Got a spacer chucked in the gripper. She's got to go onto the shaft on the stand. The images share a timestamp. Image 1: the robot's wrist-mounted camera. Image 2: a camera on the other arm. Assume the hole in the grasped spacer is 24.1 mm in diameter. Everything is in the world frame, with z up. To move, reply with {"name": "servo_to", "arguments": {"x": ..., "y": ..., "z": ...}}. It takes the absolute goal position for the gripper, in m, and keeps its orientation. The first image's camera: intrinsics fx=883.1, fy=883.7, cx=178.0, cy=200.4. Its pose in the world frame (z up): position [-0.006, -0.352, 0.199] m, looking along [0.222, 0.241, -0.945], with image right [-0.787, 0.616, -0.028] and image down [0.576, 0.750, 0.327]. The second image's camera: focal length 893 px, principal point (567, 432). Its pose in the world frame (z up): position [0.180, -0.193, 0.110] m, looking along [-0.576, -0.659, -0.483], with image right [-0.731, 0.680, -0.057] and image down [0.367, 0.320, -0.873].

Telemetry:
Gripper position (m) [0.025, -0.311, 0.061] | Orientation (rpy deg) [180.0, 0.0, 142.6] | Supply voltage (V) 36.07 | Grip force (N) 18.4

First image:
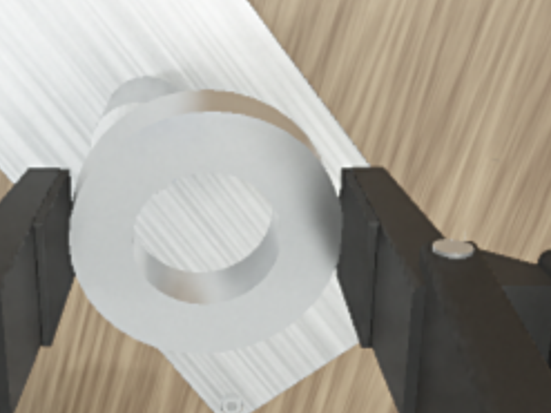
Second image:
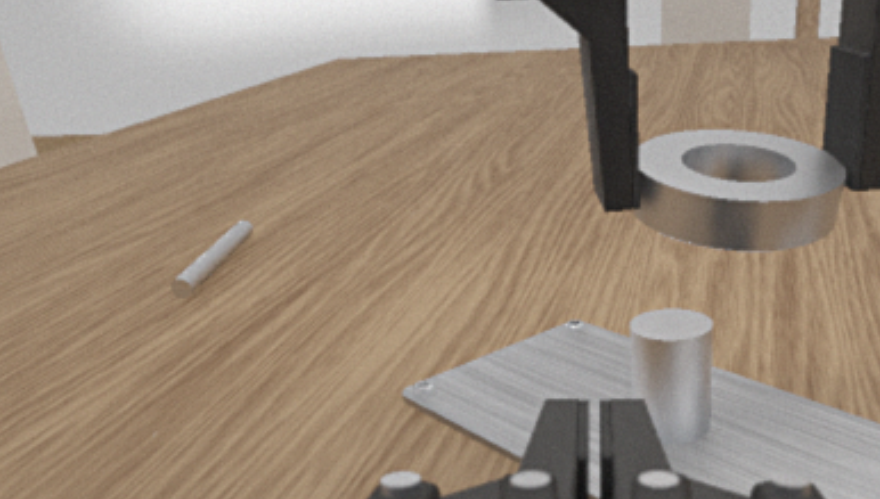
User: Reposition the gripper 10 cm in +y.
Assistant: {"name": "servo_to", "arguments": {"x": 0.025, "y": -0.211, "z": 0.061}}
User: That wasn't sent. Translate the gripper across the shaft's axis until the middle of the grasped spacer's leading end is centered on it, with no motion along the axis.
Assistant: {"name": "servo_to", "arguments": {"x": 0.033, "y": -0.321, "z": 0.061}}
